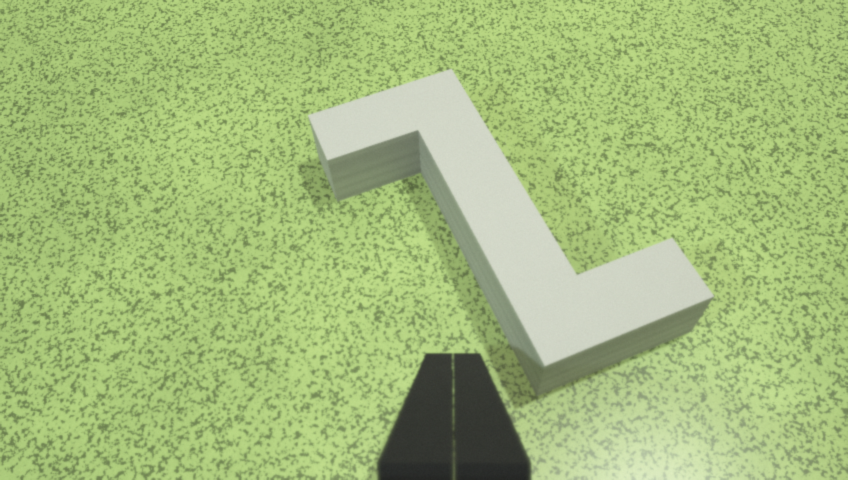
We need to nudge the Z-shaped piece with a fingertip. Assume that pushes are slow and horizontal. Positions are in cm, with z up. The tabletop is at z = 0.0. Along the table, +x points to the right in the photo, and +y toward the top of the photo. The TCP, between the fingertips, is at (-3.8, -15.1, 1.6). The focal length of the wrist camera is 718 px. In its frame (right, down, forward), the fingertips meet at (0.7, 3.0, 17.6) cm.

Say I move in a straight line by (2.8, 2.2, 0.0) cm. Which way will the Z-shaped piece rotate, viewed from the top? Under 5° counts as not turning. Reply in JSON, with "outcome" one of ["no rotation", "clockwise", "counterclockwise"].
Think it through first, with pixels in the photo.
The push goes from (453, 361) to (557, 279).
In the photo, it goes mostly right.
The center of mass is at (490, 218). Projected to the push's height, it's at (491, 206).
The push's line passes below the center of mass.
Pushing right, below the center of mass, turns it counterclockwise.
Answer: {"outcome": "counterclockwise"}
